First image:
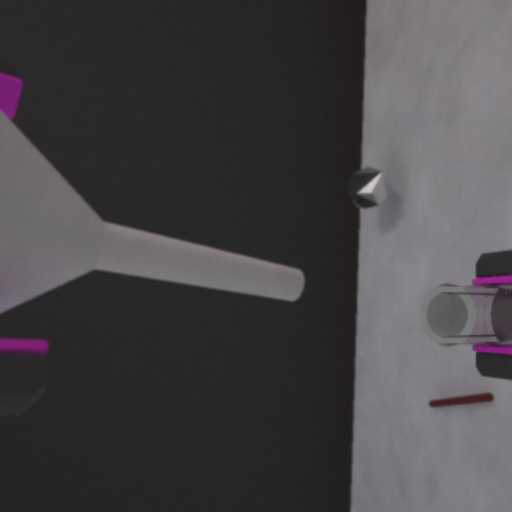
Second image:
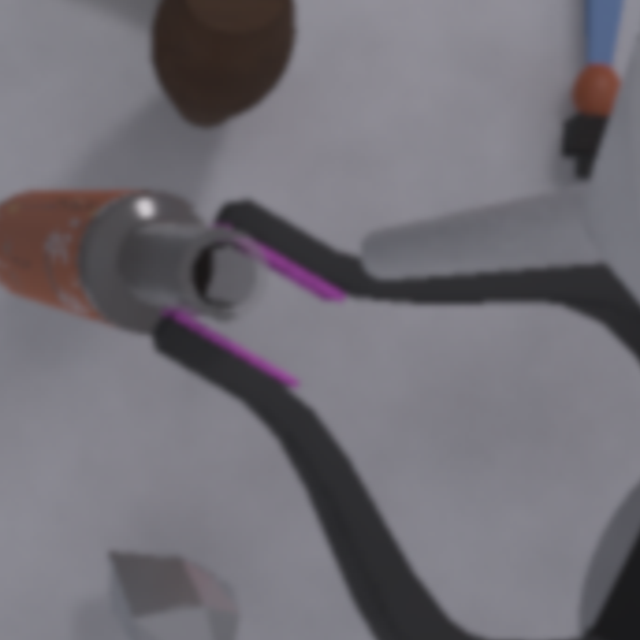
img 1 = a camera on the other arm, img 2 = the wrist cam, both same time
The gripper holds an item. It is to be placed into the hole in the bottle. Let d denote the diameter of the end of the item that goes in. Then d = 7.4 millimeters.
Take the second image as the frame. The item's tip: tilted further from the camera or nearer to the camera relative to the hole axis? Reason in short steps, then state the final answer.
Tip at [383, 254]
30 mm back along its center line: [565, 227]
If it were straight, that would be at [551, 269]
The difference has a component of 12.2 px further from the camera
At about 9.68 px/mm, that's 12.2 / 9.68 = 1.3 mm
Its tail end leans asin(1.3 / 30) = 2° that way, so its tip points nearer to the camera
=> nearer
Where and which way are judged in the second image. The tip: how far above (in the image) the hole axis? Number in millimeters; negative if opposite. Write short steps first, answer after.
Tip at [383, 254], hole at [224, 274]
Gap along the axis ≈ 39.9 mm
Pushed straight in, it lands at [240, 240]
Its miss has a component of 35.5 px toward the top of the picture
Scale that way ≈ 6.8 px/mm
Offset = 35.5 / 6.8 = 5.2 mm
=> 5.2
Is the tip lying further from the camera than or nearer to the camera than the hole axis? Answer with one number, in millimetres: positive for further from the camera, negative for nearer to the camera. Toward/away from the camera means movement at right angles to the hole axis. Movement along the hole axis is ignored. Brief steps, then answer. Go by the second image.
The second image: tip at [383, 254], hole at [224, 274]
The first image: tip at [294, 285], hole at [446, 314]
Let g be the gap along the axis, d the offset away from the second image's camera, and s the offset downward in the second image
s ≈ -5.2 mm
In the second image it looks 17.4 mm out along the axis: 0.4 g + 0.92 d + 0.03 s = 17.4
In the first image it looks 24.9 mm out along the axis: 0.62 g - 0.72 d - 0.31 s = 24.9
Solving: g = 39.7 mm, d = 1.8 mm
=> 1.8
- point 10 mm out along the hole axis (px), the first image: [413, 314]
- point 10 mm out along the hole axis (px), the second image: [253, 279]
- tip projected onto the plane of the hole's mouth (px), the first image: [445, 289]
